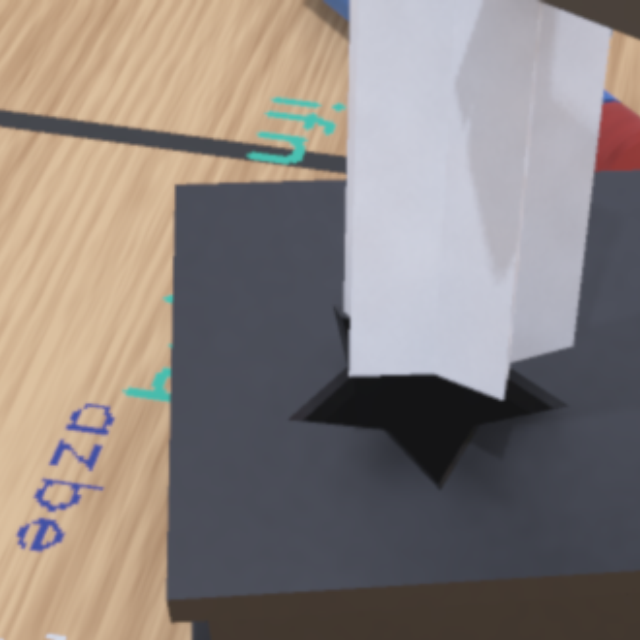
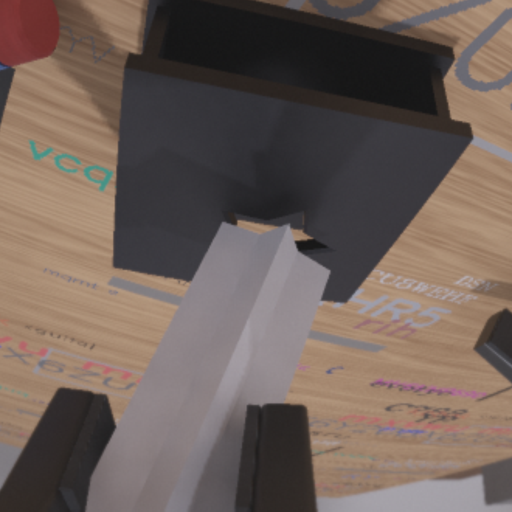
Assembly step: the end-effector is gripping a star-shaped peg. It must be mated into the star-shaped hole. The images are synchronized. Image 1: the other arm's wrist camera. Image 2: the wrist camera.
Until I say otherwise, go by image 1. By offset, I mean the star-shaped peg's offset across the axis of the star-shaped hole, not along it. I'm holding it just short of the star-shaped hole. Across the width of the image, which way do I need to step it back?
To the left.

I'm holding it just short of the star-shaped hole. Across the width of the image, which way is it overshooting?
To the right.

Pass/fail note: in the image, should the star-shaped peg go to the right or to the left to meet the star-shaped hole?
To the left

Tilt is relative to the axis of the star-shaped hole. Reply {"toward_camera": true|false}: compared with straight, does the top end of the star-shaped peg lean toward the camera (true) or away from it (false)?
{"toward_camera": false}

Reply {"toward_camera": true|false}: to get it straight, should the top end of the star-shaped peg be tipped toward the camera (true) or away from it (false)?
{"toward_camera": true}

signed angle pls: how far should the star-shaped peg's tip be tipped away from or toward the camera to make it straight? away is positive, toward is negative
+18°

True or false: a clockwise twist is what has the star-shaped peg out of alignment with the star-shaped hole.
False

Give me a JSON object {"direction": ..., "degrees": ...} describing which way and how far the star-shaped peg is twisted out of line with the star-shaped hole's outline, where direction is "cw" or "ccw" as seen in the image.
{"direction": "ccw", "degrees": 17}

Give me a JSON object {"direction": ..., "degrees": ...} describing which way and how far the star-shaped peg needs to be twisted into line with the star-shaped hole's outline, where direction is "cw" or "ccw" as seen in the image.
{"direction": "cw", "degrees": 17}
